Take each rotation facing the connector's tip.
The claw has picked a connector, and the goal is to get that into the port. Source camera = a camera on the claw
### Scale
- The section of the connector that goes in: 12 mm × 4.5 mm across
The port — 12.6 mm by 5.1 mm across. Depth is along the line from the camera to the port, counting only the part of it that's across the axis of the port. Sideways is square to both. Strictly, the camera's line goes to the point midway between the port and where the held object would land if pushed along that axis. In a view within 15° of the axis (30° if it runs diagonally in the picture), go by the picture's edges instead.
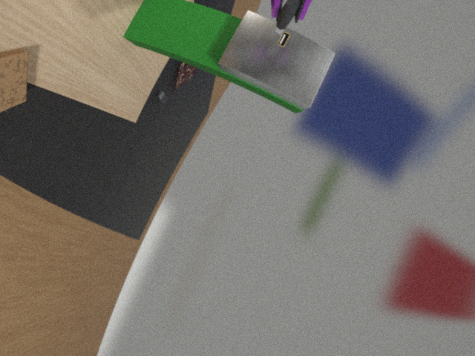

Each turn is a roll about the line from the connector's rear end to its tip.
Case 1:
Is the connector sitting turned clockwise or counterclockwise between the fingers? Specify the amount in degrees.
31° counterclockwise
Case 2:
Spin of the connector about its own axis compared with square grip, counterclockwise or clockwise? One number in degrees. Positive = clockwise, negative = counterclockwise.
-31
